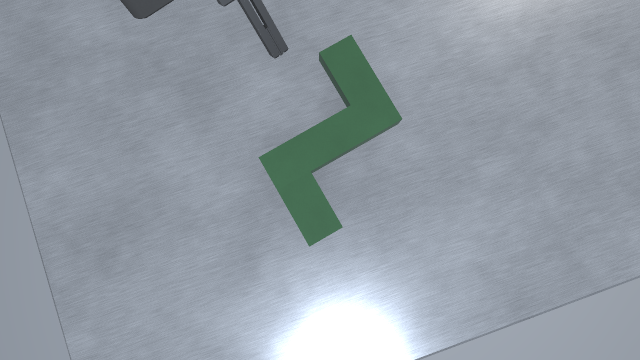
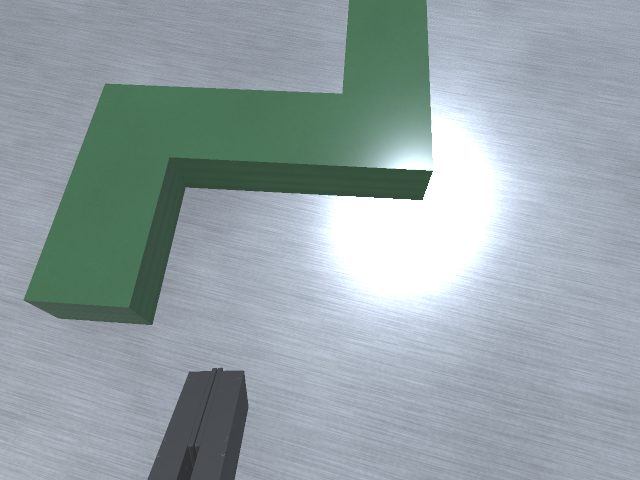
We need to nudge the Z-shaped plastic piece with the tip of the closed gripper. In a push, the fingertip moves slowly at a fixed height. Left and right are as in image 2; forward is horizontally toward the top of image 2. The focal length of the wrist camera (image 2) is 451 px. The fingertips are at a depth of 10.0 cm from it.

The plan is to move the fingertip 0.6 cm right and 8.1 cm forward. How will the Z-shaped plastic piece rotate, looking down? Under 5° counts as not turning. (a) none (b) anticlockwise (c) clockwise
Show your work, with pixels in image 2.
The push goes from [220, 385] to [266, 103].
In image 2, it goes mostly up.
The center of mass is at [262, 141]. Projected to the push's height, it's at [261, 137].
The push's line passes through the center of mass.
Pushing up, through the center of mass, slides it with almost no turn.
Answer: a

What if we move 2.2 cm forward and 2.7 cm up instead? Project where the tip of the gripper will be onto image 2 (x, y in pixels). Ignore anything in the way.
[200, 244]

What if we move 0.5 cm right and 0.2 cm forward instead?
[244, 374]

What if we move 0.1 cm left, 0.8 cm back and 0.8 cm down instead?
[222, 425]

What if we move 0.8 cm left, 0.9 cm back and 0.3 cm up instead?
[173, 429]
